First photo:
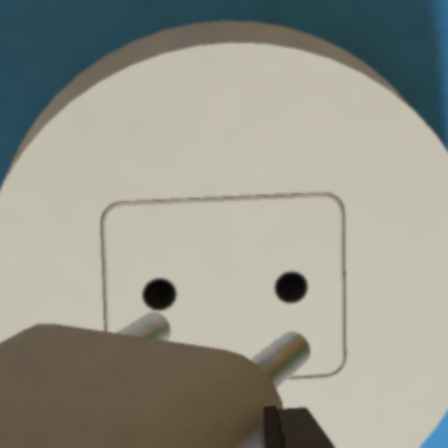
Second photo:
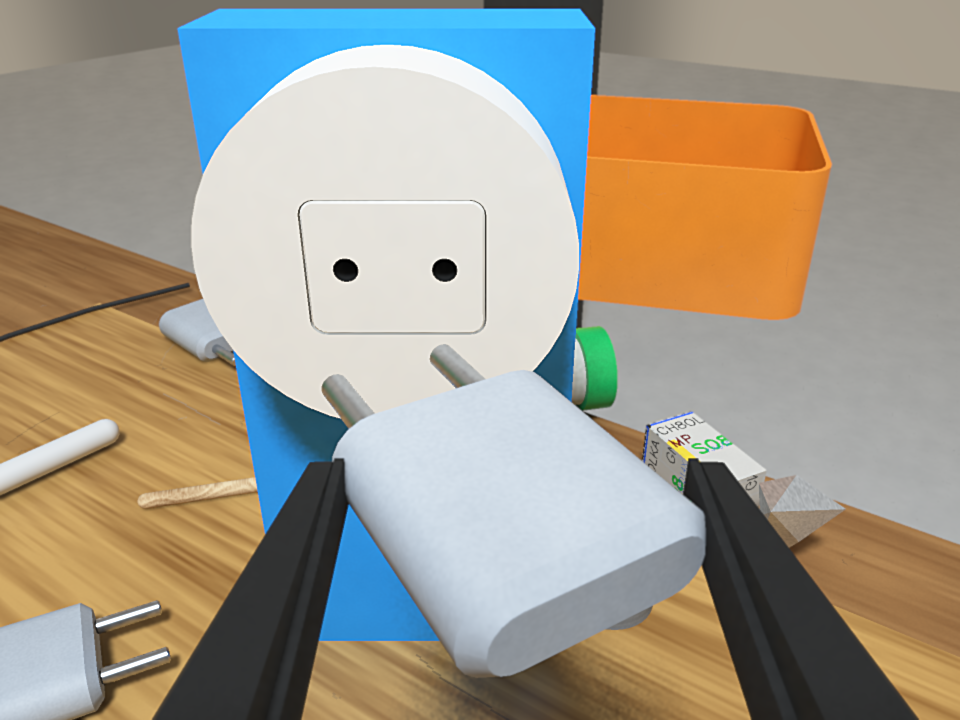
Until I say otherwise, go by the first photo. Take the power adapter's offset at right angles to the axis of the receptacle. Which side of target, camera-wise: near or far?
Near.
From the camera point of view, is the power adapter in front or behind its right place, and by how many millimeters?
In front, 4.6 mm
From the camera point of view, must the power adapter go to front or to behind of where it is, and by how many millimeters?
To behind, 4.6 mm
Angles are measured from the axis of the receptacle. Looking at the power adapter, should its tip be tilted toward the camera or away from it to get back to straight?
toward
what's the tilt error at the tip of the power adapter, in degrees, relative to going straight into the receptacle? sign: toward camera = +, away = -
-4.7°
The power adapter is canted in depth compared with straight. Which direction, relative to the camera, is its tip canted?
Away from the camera
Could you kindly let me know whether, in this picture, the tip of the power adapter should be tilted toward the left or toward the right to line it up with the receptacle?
The tip should be tilted toward the left.
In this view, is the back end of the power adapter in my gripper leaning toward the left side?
Yes
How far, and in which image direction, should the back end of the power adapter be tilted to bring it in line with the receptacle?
30.0° to the right
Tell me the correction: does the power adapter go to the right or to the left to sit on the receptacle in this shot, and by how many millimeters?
To the right, 0.9 millimeters
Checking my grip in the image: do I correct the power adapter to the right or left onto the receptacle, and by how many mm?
Right, 0.9 mm
